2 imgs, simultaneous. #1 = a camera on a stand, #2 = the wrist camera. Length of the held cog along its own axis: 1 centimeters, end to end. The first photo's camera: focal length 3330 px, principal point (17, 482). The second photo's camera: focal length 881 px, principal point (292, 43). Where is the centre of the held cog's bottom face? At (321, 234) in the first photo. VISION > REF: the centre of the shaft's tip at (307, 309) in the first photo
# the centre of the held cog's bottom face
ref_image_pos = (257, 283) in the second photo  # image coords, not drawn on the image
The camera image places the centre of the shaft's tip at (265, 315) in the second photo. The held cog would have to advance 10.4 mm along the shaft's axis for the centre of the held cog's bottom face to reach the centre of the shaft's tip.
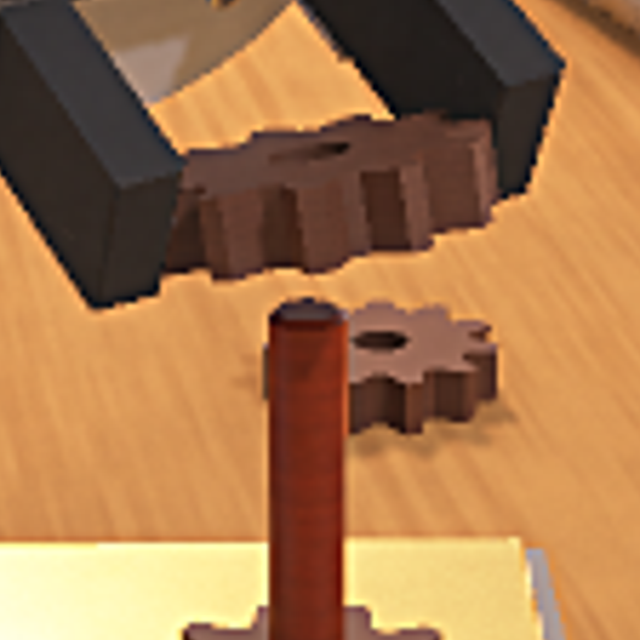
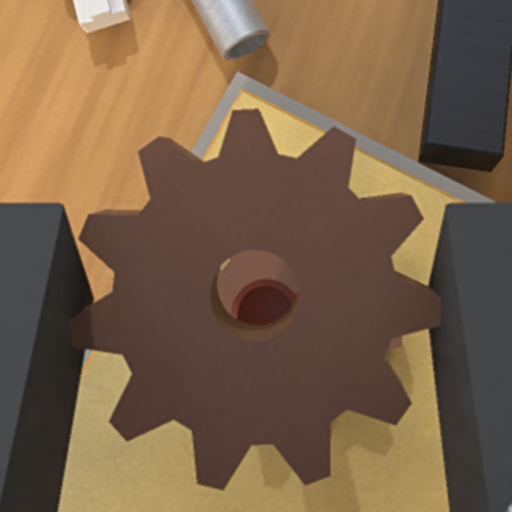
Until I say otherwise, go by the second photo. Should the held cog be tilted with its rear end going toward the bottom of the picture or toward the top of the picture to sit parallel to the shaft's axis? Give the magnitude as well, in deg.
Up, 11°
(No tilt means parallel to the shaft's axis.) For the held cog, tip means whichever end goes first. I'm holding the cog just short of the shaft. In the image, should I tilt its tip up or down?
Down
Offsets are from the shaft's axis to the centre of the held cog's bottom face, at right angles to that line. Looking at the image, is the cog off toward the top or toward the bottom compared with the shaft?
It's off toward the top of the image.
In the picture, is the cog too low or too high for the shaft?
It's too high in the picture.
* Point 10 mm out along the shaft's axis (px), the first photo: (307, 229)
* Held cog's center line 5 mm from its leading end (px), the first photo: (315, 192)
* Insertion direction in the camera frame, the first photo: [0.04, 0.91, 0.41]
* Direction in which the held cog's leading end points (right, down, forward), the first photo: [0.17, 0.95, 0.26]
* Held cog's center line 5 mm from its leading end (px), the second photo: (256, 289)
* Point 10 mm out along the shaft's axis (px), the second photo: (257, 312)
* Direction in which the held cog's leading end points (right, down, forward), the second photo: [0.00, 0.13, 0.99]
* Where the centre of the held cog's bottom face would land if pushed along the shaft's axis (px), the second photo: (265, 288)
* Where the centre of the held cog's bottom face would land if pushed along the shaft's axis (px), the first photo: (321, 318)
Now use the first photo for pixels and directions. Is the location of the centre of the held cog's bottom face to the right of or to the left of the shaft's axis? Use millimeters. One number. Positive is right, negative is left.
+1.7
